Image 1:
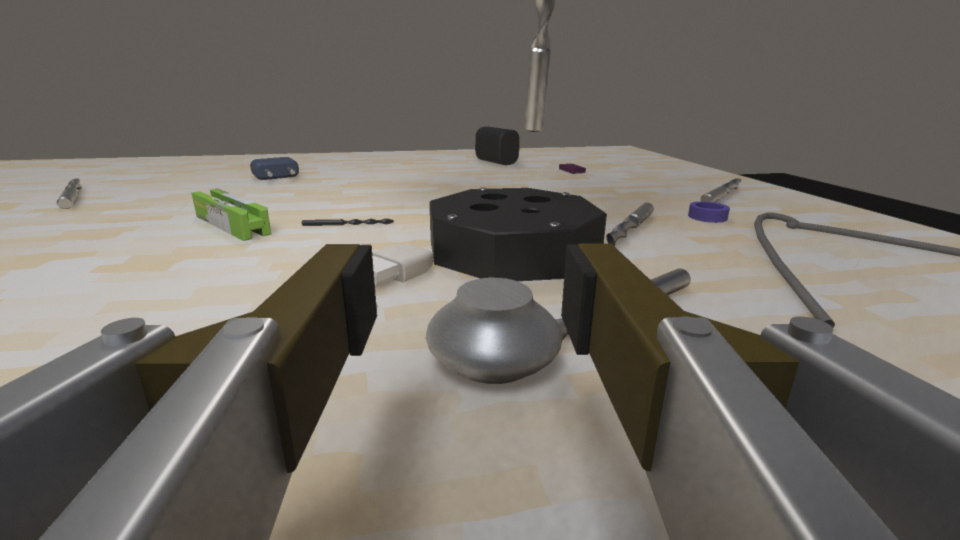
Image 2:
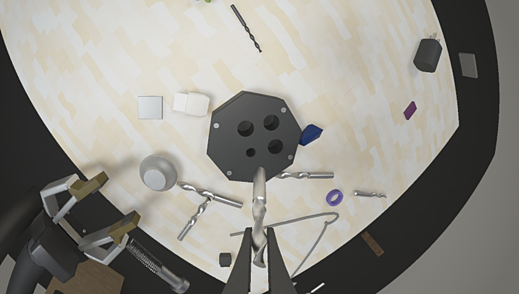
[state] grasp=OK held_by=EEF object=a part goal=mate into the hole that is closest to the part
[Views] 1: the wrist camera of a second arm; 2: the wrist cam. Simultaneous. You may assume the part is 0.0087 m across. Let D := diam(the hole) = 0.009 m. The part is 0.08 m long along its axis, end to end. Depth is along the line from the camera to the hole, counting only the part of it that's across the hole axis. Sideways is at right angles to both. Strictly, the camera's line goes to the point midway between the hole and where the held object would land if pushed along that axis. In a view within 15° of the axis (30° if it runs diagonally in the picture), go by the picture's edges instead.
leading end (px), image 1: [533, 129]
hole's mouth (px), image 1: [530, 210]
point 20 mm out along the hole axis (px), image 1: [532, 170]
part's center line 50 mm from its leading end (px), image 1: [544, 10]
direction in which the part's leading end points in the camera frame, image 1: [-0.02, 0.83, 0.56]
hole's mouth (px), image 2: [251, 152]
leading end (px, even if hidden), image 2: [259, 171]
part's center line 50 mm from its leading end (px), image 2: [259, 219]
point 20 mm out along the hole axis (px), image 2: [254, 161]
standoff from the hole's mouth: 39 mm
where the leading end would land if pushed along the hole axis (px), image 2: [251, 152]
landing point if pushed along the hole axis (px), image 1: [529, 210]
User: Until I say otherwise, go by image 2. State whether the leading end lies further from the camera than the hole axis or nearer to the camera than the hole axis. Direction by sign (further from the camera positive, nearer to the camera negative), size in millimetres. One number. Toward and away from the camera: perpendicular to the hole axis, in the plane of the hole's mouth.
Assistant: -1
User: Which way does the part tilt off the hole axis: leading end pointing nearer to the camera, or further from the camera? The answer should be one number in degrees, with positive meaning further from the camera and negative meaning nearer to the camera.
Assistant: -2
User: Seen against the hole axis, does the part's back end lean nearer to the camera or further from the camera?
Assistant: further
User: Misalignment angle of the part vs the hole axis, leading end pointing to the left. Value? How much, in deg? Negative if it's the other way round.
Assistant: -13
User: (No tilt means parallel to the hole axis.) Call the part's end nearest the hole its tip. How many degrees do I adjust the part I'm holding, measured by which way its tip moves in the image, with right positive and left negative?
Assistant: -13°
